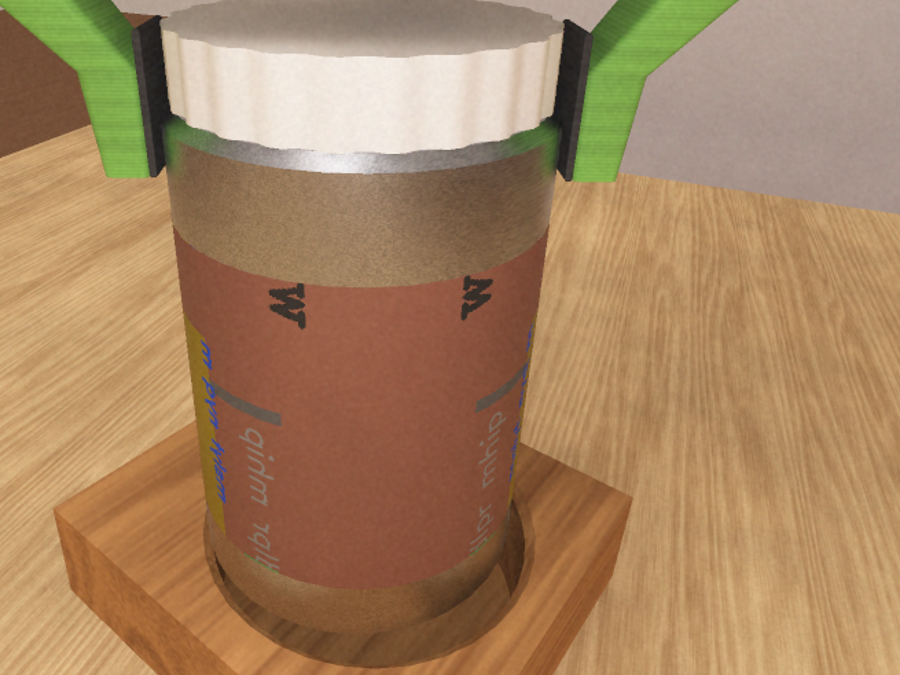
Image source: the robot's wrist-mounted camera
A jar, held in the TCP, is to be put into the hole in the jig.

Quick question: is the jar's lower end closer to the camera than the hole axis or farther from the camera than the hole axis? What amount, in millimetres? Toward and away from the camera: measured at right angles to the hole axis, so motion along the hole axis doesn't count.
0.8 mm closer
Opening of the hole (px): (369, 513)
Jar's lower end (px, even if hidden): (358, 506)
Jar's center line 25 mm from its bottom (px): (359, 417)
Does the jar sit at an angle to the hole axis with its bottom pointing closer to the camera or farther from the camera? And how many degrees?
0°
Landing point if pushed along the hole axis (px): (358, 515)
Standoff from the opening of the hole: 2.7 mm
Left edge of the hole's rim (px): (216, 506)
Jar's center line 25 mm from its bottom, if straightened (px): (361, 417)
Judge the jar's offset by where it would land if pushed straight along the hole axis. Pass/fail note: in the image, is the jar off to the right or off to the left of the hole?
Off to the left
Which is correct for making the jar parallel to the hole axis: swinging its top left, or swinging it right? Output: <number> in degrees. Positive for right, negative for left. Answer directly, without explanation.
1
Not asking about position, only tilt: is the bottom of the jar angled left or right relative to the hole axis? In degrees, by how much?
1° right
